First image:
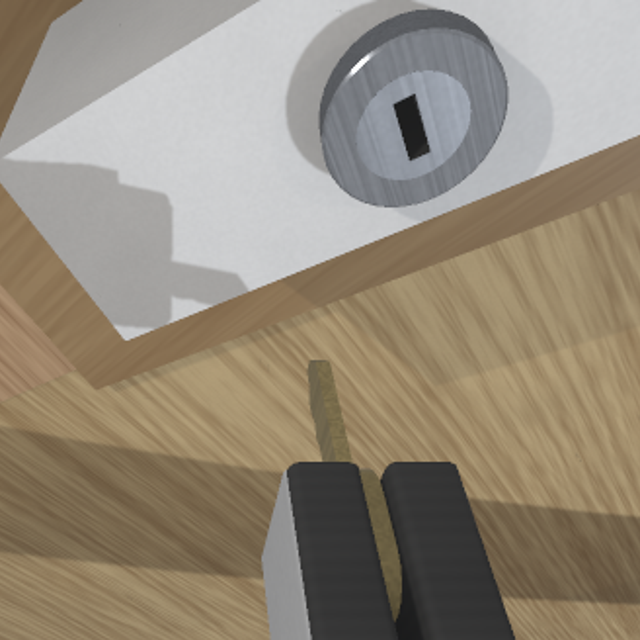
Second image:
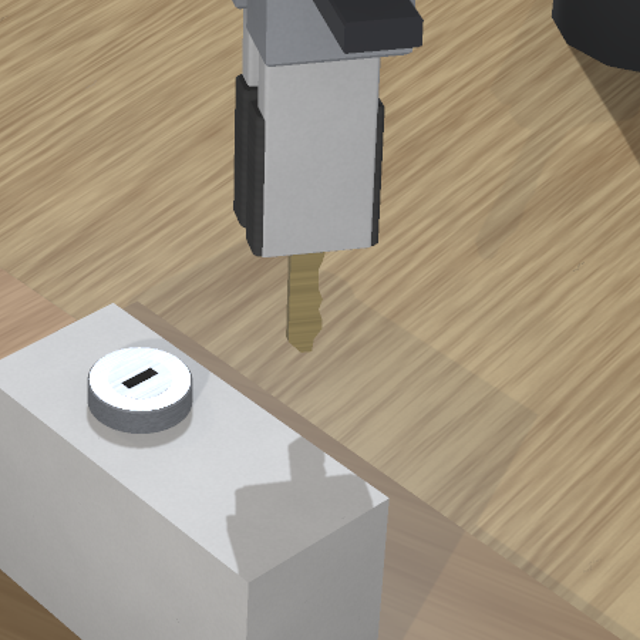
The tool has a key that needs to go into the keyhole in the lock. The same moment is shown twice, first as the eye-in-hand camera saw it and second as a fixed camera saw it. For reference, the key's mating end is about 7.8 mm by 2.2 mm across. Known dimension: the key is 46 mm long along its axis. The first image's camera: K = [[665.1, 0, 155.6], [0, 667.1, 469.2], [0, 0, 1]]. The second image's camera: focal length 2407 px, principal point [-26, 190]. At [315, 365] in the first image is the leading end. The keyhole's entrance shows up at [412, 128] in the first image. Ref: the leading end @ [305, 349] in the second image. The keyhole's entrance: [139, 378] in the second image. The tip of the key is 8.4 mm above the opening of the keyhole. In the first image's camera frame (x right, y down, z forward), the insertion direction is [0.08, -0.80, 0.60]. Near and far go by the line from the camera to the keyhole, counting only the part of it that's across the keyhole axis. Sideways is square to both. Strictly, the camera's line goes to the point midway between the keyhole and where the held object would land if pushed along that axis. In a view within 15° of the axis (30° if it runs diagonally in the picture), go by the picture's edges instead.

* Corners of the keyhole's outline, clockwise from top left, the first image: [392, 104], [415, 93], [430, 151], [409, 161]
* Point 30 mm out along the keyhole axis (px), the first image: [456, 274]
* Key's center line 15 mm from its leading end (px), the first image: [329, 437]
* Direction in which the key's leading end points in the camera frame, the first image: [0.00, -0.80, 0.60]
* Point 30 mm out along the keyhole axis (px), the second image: [140, 264]
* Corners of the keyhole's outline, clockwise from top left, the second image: [121, 383], [150, 367], [158, 373], [129, 389]
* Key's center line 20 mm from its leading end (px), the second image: [307, 267]
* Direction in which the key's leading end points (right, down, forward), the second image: [0.04, 0.87, 0.49]
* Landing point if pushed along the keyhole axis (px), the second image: [303, 380]
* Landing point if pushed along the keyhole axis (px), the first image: [312, 330]
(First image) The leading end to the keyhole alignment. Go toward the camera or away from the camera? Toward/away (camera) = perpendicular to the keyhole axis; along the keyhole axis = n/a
Toward
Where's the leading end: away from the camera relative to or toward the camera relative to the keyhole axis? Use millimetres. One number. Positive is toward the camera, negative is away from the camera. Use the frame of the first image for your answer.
-30
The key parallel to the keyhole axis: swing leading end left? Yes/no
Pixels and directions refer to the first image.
No
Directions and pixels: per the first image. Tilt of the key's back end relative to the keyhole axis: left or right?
Right
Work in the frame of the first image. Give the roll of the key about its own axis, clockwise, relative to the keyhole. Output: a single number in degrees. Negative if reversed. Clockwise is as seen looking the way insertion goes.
30
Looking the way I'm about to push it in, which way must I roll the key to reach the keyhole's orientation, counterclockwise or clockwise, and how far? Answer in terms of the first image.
Counterclockwise, 30°.
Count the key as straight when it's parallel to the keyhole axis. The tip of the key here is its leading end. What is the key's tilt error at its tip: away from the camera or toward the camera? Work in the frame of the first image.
The tip is off by 2° toward the camera.
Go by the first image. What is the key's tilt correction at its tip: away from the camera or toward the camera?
The tip needs 2° away from the camera.
